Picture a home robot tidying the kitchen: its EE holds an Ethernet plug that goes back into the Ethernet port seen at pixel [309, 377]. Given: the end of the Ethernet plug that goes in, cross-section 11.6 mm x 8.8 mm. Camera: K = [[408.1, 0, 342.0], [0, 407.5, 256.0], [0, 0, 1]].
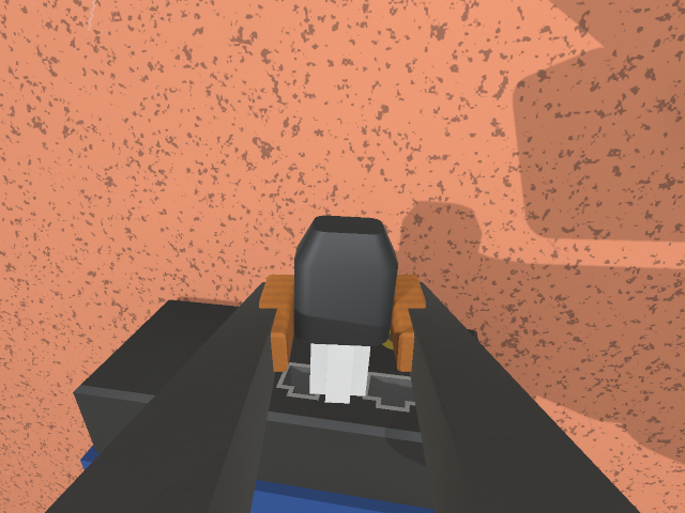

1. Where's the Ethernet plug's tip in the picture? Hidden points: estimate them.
(337, 384)
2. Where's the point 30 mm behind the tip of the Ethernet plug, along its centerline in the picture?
(346, 260)
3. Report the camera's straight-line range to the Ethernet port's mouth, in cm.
10.7 cm
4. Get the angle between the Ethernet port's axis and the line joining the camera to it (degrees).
47 degrees
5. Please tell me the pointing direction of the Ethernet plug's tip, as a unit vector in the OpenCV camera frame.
[-0.06, 0.90, 0.44]
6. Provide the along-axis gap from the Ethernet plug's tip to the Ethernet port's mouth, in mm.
8.9 mm
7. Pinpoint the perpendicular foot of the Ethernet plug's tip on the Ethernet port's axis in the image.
(308, 349)
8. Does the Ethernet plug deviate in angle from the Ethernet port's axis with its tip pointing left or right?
left
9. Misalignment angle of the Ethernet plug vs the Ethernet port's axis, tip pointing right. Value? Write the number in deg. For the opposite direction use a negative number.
-3
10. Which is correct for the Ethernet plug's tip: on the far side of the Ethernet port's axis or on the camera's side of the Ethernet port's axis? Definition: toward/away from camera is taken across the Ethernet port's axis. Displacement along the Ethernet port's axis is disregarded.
camera's side
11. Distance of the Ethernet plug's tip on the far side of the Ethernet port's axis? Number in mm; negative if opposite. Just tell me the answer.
-12.1
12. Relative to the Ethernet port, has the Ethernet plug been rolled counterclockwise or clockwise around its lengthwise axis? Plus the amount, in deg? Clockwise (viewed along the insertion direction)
counterclockwise, 10 degrees
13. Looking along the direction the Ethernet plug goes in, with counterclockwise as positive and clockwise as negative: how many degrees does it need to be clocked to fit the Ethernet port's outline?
-10°
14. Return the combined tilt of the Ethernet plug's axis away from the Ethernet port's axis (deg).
3 degrees
